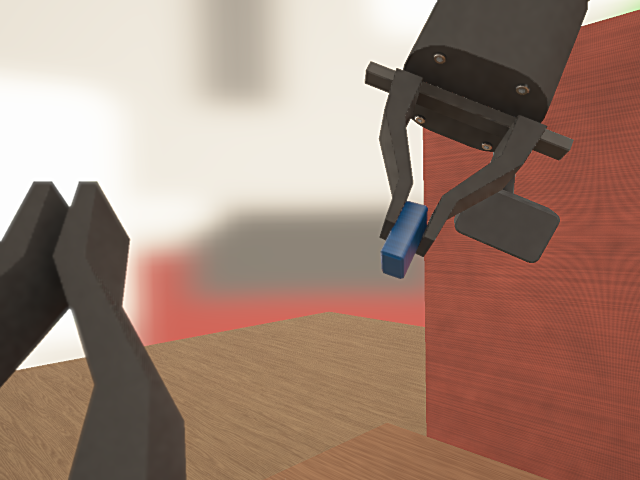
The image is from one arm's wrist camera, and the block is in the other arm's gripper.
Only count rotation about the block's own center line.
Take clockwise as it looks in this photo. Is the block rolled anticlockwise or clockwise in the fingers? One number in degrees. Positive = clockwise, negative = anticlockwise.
-14.2
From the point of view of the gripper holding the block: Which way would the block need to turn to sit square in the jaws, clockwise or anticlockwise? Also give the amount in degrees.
Anticlockwise, 14.2°
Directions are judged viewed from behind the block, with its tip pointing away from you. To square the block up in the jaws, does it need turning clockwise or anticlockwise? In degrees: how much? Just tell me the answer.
Anticlockwise, 14.2°
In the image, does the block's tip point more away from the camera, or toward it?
Toward
